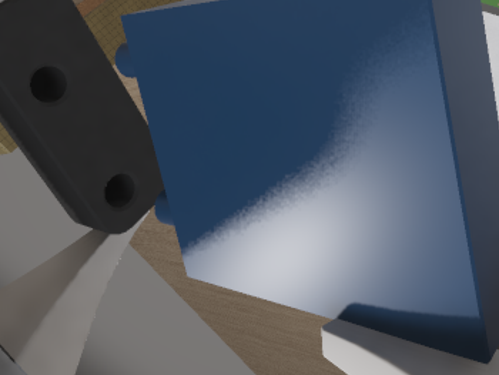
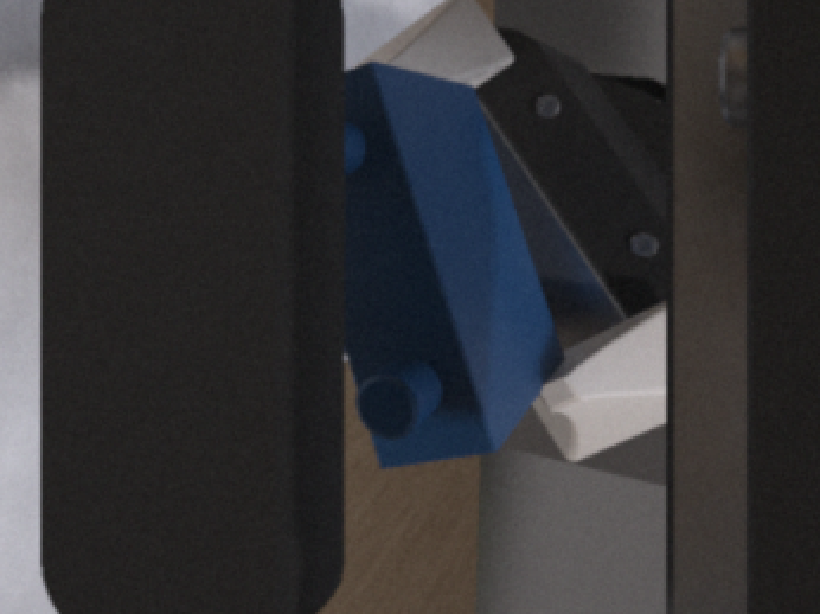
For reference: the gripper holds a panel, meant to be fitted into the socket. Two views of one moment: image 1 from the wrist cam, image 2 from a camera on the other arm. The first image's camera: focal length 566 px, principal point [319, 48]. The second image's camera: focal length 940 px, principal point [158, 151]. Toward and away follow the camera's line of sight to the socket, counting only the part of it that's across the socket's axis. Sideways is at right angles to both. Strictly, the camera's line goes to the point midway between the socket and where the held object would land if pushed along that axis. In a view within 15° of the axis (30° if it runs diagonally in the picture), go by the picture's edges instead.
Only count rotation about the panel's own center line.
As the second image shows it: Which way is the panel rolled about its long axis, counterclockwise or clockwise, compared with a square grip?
Clockwise

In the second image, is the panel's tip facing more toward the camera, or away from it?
Toward

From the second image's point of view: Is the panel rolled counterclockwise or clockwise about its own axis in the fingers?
Clockwise

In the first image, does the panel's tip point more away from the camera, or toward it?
Away

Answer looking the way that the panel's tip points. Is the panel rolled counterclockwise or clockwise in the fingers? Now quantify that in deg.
Counterclockwise, 14.9 deg
